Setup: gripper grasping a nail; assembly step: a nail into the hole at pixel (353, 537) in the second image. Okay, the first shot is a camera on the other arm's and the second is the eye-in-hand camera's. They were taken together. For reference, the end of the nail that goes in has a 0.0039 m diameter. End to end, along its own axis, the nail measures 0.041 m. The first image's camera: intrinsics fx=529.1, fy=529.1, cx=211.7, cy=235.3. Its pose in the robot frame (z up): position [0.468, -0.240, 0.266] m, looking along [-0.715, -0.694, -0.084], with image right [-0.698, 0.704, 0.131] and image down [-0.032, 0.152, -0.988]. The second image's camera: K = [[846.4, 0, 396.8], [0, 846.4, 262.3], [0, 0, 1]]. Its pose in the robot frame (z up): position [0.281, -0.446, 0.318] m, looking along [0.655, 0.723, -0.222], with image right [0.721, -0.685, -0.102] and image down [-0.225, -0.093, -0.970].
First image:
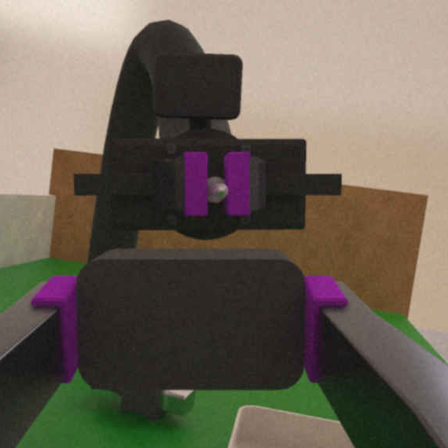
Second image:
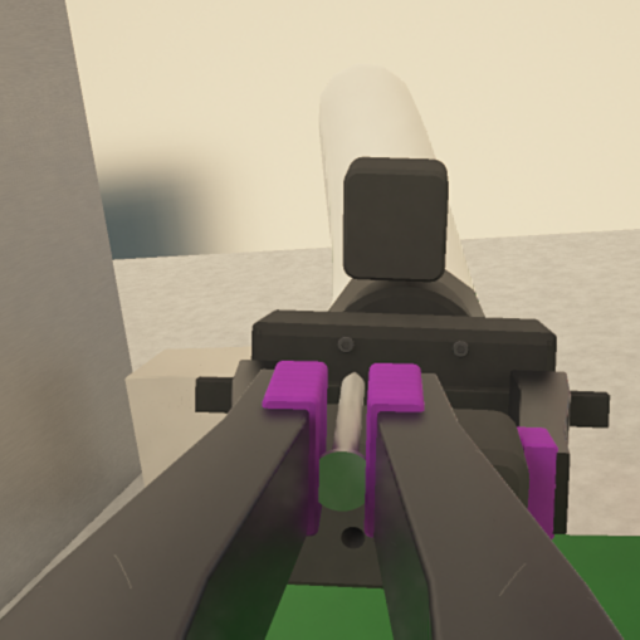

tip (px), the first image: (222, 191)
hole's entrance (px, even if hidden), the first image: (221, 315)
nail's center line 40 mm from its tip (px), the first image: (215, 189)
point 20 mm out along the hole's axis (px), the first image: (220, 299)
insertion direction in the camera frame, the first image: [0.00, 0.10, -1.00]
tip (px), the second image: (354, 373)
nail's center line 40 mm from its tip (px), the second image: (342, 478)
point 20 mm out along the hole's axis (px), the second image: (343, 602)
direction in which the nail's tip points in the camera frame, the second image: [-0.01, -0.22, 0.98]
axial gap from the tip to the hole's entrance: 1 mm
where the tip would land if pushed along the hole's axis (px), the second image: (354, 372)
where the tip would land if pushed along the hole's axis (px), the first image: (222, 191)
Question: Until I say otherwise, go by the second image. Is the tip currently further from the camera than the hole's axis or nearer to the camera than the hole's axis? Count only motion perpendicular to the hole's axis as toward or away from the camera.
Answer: nearer
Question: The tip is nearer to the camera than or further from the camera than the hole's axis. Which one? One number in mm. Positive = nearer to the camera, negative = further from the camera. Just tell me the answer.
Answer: 32
